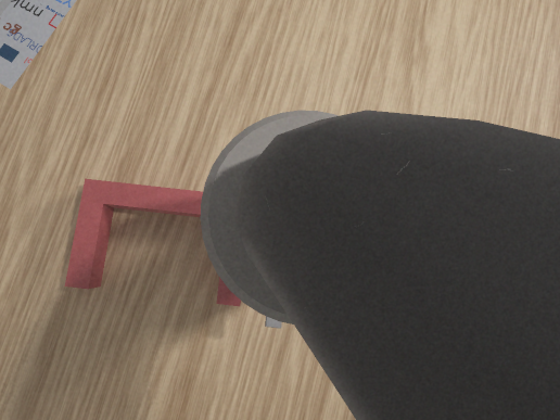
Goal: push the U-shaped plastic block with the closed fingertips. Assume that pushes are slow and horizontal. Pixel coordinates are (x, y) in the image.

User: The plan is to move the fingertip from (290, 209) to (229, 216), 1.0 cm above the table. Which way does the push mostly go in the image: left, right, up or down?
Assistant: left

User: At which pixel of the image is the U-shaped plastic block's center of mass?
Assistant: (165, 226)

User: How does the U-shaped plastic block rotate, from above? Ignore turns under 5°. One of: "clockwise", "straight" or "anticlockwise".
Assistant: straight
